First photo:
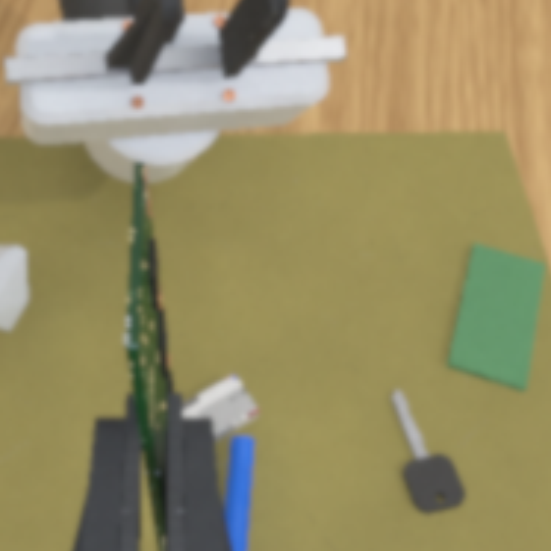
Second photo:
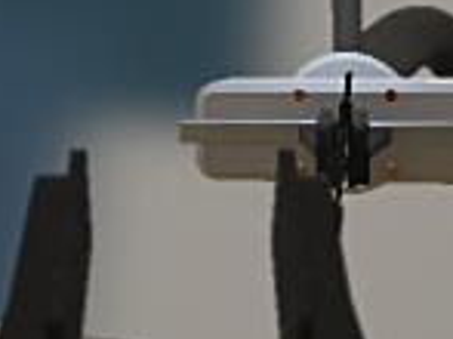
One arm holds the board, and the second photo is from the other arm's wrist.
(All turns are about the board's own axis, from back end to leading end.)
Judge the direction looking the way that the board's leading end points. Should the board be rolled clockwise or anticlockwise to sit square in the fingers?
clockwise
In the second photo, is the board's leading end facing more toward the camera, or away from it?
toward
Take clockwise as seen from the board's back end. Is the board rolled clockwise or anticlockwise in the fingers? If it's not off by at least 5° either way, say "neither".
anticlockwise
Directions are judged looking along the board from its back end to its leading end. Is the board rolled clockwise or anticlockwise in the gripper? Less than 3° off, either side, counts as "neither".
anticlockwise
